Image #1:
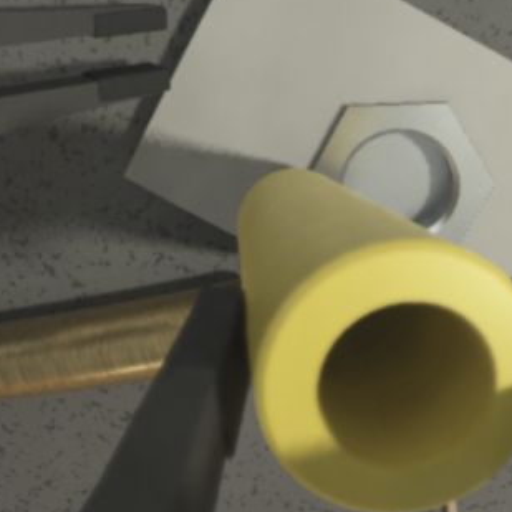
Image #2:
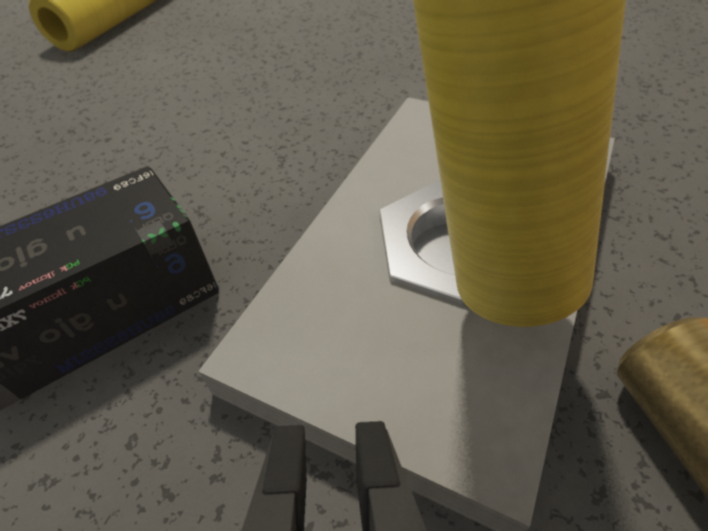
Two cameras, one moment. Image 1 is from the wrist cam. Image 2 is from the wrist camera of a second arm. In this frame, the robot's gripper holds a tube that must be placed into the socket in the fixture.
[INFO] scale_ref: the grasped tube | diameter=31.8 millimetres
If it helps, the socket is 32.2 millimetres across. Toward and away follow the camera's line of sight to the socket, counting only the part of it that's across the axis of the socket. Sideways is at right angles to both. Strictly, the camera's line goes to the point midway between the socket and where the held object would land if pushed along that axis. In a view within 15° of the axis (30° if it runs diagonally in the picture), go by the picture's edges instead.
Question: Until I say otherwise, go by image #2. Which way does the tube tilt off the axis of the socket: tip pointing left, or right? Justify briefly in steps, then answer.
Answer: Tip at [521, 276]
50 mm back along its center line: [516, 79]
If it were straight, that would be at [586, 85]
The difference has a component of 69.0 px left
At about 6.09 px/mm, that's 69.0 / 6.09 = 11.3 mm
Its tail end leans asin(11.3 / 50) = 13° that way, so its tip points right
Answer: right
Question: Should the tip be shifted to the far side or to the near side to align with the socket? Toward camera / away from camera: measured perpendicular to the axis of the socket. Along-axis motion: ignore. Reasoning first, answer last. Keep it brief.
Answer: Image #2: tip at [521, 276], socket at [463, 232]
Image #1: tip at [295, 226], socket at [399, 188]
Let g be the gap along the axis, d the offset away from image #2's camera, and s the offset to the right in image #2
s ≈ 17.6 mm
In image #2 it looks -8.5 mm out along the axis: 0.72 g + 0.69 d - 0.06 s = -8.5
In image #1 it looks -30.1 mm across the axis (right is positive): 0.74 d - 0.67 s = -30.1
Solving: g = 13.4 mm, d = -24.7 mm
Answer: far side
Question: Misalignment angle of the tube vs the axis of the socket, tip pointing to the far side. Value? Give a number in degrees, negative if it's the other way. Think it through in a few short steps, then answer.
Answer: If it were straight, the tube would be seen about 42° from end-on
It's seen about 45° from end-on
Its tail end leans 45 - 42 = 3° to the far side, so its tip points to the near side
Answer: -3
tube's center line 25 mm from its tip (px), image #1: [304, 239]
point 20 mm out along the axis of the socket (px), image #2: [472, 181]
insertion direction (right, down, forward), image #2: [0.05, 0.66, 0.75]
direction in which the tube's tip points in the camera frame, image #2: [0.25, 0.72, 0.65]
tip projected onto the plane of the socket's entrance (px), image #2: [510, 308]
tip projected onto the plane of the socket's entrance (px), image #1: [296, 211]
